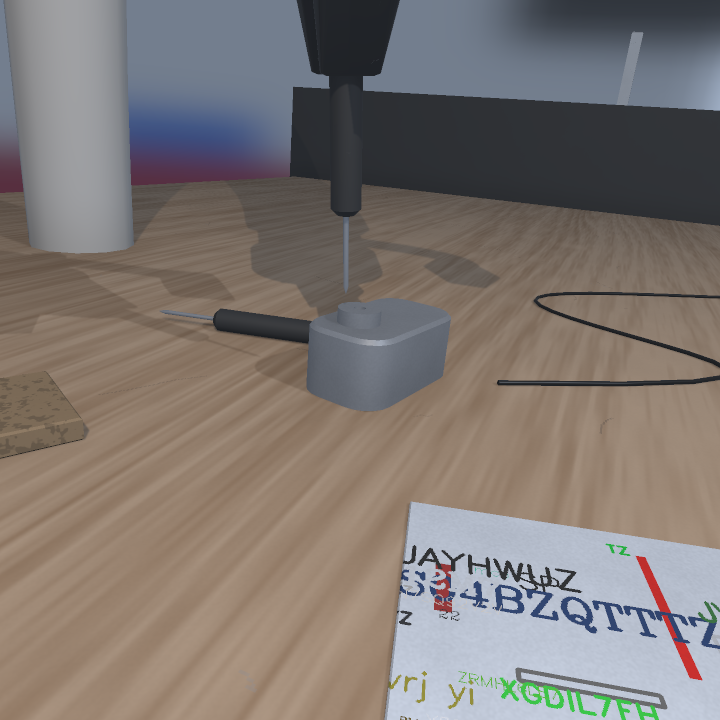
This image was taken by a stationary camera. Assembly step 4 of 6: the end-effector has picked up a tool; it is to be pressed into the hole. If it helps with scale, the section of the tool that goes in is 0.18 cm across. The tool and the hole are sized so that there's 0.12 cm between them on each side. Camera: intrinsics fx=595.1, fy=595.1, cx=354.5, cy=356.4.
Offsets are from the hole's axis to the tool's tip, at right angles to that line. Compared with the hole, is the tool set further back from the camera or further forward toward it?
Further forward

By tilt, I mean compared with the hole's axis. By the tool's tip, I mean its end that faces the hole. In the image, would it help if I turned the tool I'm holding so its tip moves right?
No

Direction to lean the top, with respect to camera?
Away from the camera.

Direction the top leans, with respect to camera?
Toward the camera.

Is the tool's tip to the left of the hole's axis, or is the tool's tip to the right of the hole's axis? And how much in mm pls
Left, 5.3 mm

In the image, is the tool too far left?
Yes

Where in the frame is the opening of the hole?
(359, 307)

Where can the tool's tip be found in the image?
(345, 293)

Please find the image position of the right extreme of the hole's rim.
(365, 308)

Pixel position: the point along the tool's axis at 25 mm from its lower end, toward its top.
(346, 221)

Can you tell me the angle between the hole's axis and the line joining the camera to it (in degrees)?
74.3°

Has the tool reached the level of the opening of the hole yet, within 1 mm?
No

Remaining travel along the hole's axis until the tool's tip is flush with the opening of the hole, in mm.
5.4 mm

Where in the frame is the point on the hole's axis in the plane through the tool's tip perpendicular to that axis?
(361, 293)

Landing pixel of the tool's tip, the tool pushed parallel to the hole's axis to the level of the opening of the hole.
(344, 308)

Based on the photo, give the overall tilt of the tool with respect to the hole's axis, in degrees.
7.9°
